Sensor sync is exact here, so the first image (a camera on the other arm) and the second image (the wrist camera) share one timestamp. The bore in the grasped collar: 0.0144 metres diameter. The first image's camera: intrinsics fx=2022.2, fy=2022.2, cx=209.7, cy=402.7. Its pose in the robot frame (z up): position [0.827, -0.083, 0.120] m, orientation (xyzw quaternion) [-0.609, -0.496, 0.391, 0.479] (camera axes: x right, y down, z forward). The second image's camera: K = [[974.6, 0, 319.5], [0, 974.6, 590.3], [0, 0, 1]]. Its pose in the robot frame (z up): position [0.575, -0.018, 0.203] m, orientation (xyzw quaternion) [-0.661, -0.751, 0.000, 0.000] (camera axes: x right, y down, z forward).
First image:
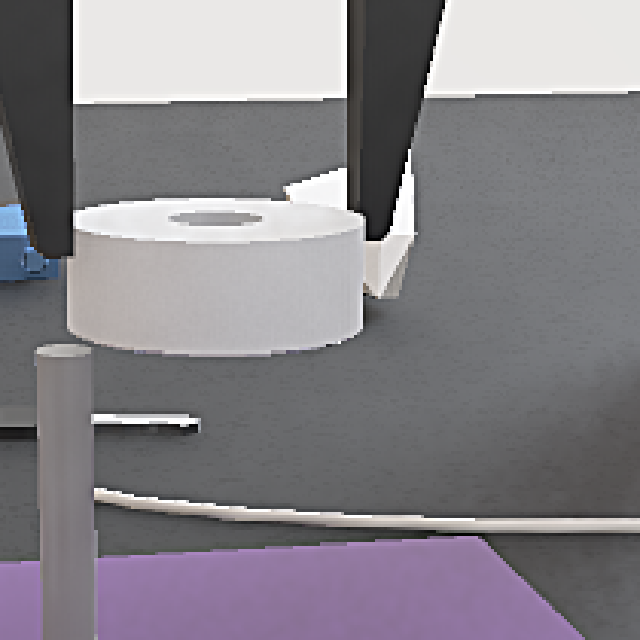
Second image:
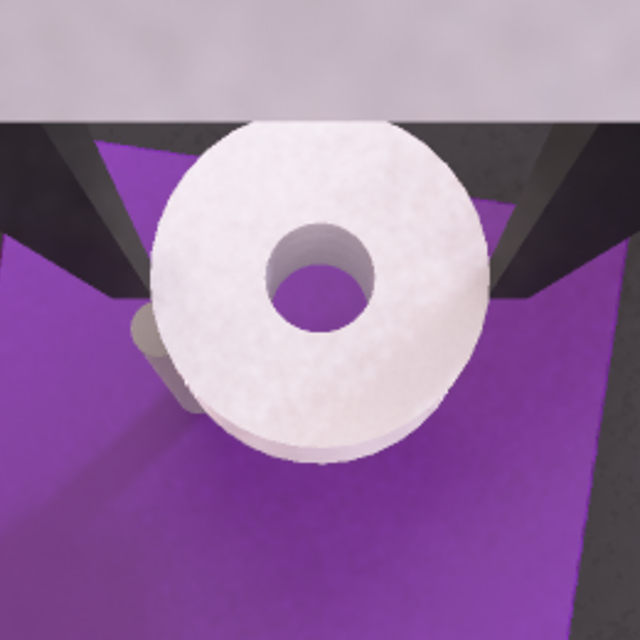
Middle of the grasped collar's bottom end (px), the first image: (215, 325)
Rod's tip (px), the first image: (64, 350)
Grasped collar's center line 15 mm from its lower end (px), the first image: (215, 226)
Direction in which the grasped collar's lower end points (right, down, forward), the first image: [0.00, 0.97, 0.23]
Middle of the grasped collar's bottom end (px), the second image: (319, 313)
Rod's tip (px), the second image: (158, 328)
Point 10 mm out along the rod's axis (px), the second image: (147, 309)
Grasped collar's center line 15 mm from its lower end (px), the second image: (320, 280)
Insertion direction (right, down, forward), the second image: [0.00, 0.00, 1.00]
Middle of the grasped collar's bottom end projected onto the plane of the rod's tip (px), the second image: (319, 316)
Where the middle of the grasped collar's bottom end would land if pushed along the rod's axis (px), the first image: (215, 337)
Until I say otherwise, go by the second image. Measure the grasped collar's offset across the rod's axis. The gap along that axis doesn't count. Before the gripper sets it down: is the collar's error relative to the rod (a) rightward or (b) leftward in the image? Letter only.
a
